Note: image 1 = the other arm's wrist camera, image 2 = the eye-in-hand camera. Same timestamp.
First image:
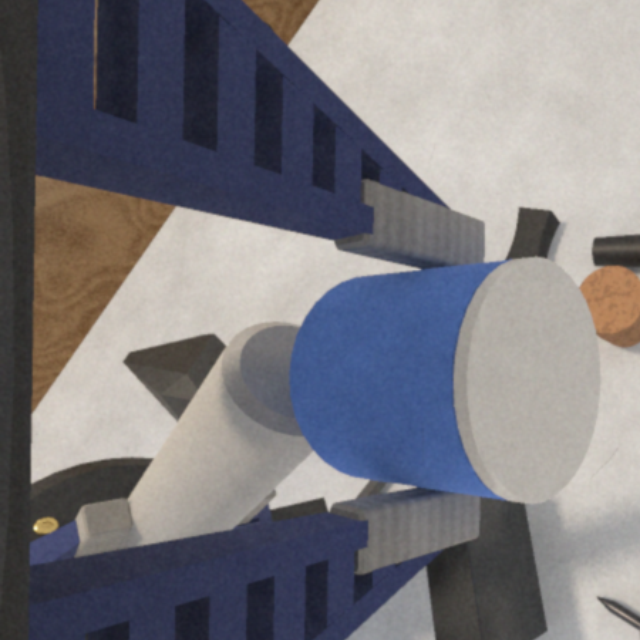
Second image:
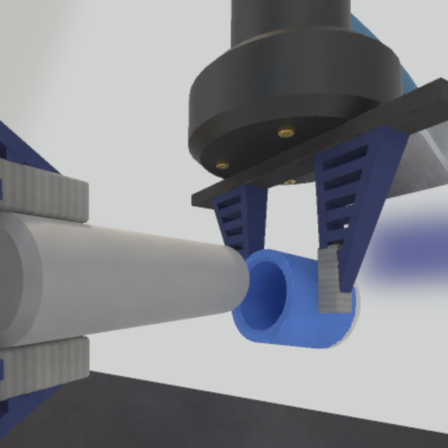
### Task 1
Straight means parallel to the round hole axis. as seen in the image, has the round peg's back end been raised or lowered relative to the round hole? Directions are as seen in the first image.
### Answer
it's been lowered.

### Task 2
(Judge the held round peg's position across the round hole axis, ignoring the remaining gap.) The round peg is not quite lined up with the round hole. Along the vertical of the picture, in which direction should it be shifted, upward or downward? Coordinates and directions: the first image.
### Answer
Downward

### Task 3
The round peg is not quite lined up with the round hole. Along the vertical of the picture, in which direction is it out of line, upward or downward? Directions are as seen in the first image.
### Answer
Upward

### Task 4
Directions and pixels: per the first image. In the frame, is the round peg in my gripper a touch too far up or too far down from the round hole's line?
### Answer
up

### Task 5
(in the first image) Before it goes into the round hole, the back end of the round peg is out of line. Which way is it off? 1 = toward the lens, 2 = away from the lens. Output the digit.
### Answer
2

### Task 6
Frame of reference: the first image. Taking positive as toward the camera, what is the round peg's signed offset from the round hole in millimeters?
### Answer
+3.1 mm

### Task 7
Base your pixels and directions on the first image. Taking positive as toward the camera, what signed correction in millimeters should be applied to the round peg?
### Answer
-3.1 mm
